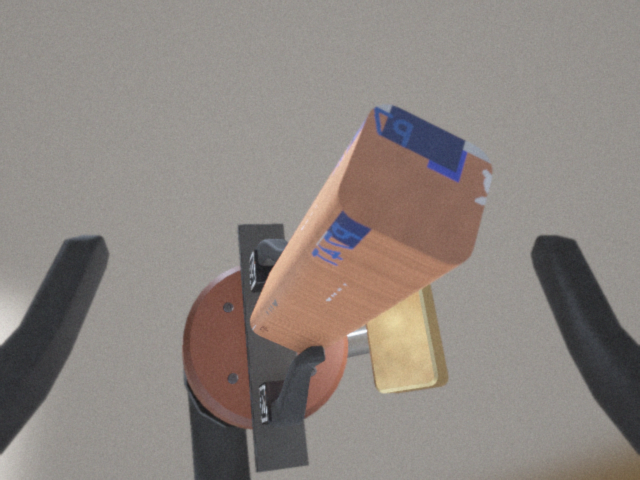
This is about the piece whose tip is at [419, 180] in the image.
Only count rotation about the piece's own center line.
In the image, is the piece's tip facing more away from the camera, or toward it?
toward
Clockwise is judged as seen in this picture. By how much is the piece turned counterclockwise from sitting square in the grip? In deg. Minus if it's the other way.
-28
